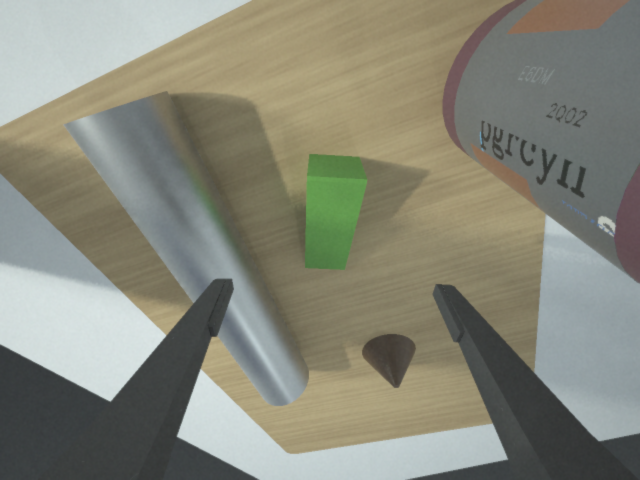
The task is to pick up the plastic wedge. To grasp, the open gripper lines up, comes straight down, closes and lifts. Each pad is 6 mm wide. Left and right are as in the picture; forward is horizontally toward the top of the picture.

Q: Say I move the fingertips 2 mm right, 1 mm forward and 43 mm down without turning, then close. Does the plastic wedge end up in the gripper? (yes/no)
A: no
